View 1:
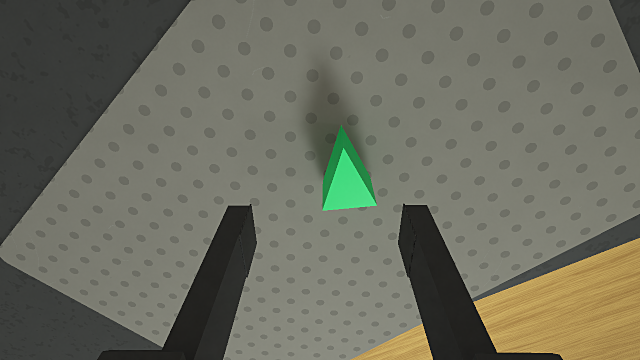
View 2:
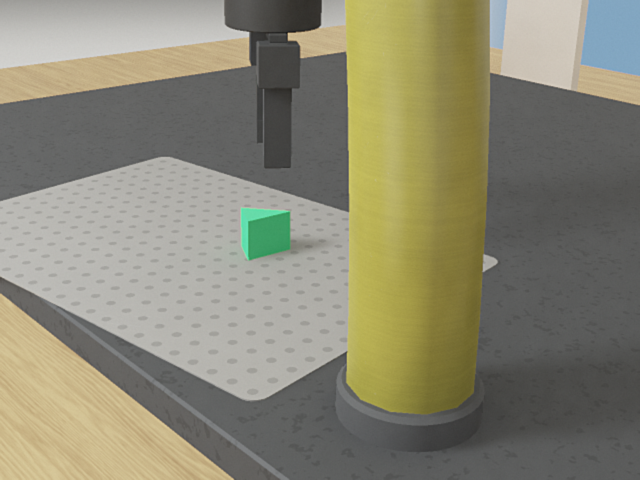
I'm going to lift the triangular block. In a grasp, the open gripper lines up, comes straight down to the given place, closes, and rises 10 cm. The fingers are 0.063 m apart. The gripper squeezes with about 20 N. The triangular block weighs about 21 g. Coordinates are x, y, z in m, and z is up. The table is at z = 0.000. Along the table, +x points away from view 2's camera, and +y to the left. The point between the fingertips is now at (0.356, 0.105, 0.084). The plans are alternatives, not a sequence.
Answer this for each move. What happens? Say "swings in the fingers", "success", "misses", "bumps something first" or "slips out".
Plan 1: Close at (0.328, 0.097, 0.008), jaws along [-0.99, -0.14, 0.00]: success
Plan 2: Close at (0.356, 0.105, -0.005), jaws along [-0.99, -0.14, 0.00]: bumps something first
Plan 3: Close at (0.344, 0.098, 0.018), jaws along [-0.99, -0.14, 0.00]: success
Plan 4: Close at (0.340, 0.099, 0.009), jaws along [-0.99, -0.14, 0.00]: success
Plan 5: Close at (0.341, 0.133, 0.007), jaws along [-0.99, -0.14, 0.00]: success
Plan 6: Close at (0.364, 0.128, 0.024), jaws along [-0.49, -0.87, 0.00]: bumps something first
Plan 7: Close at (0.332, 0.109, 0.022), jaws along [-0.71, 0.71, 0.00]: success
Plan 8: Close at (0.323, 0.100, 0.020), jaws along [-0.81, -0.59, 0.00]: bumps something first
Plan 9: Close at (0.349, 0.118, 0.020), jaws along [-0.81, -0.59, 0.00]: success
